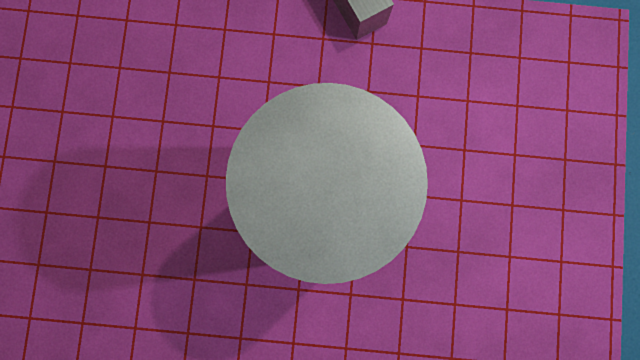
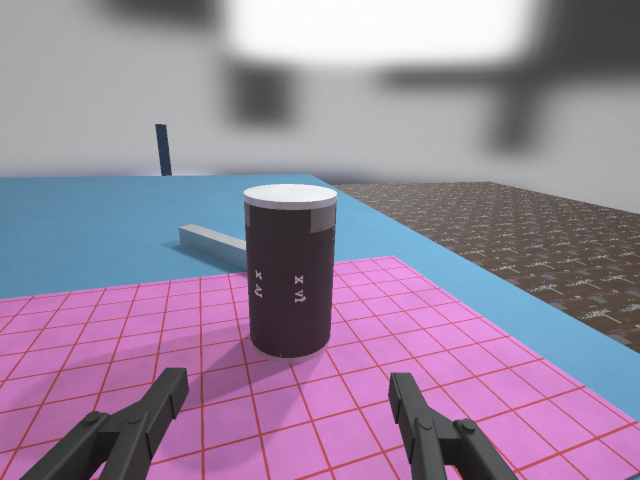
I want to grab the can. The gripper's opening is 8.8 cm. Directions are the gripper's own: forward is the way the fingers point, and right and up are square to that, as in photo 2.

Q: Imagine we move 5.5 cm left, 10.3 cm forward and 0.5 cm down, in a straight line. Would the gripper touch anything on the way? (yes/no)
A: yes

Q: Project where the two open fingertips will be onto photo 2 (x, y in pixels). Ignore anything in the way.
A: (165, 281) and (285, 284)

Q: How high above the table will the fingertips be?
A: 5.6 cm

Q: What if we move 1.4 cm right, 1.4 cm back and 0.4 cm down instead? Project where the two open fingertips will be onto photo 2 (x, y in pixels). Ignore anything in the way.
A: (211, 414) and (429, 418)

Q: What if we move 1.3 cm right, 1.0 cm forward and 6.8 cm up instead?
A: (213, 225) and (432, 231)

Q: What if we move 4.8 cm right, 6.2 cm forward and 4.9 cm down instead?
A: (302, 373) and (434, 376)

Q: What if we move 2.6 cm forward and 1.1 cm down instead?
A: (208, 360) and (377, 364)

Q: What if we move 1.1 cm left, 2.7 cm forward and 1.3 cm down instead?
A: (189, 361) and (356, 365)

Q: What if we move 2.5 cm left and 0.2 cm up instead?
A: (129, 375) and (332, 379)
